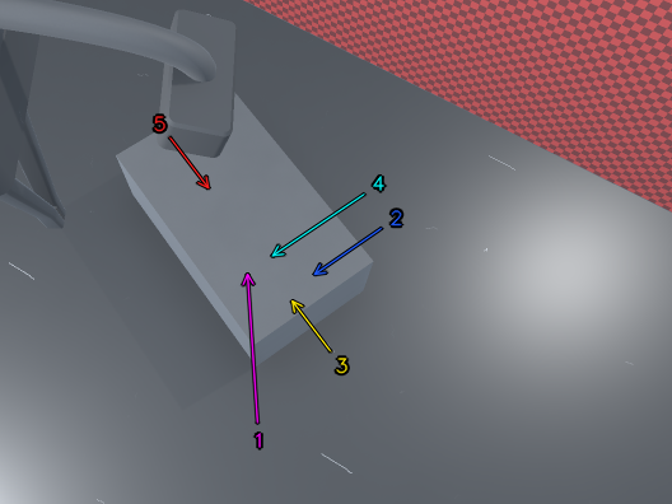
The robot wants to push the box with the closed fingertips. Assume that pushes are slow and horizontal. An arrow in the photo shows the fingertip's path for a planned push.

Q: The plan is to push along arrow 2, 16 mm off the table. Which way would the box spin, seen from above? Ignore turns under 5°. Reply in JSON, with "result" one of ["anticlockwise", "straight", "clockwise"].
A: {"result": "clockwise"}
